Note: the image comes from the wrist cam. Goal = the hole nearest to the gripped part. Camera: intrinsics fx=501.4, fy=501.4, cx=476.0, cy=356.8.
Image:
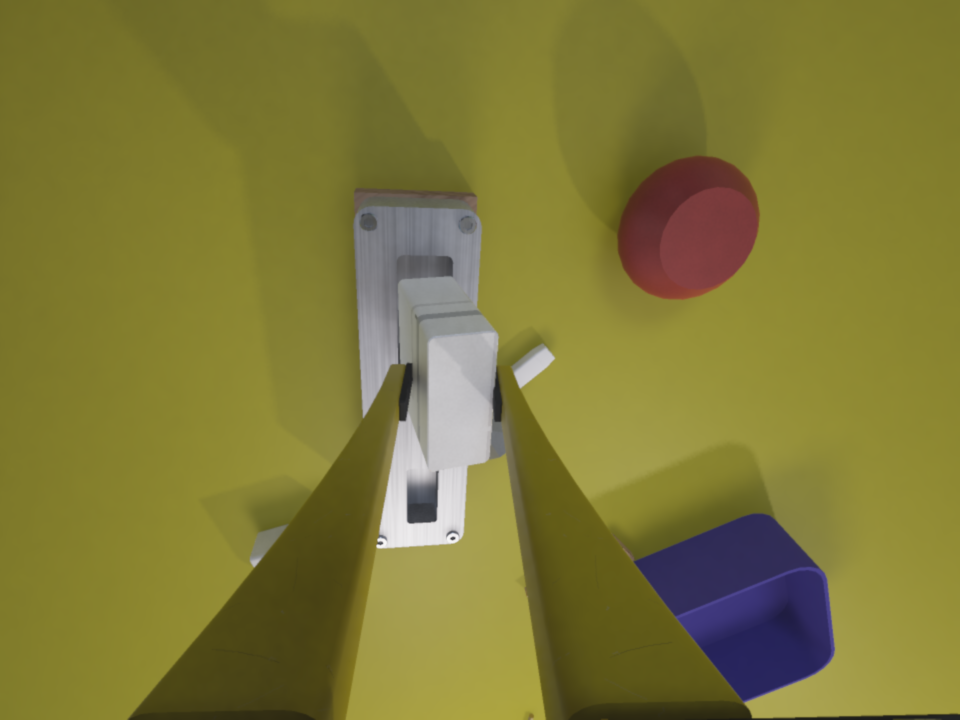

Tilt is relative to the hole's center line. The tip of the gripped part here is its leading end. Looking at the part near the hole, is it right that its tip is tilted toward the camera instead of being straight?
Yes
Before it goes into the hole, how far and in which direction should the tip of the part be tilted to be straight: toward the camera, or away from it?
4° away from the camera
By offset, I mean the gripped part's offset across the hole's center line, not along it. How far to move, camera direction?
2.6 mm toward the camera.
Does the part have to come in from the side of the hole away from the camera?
Yes
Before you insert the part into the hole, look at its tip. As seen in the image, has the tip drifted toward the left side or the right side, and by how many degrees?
The left side, 9 degrees
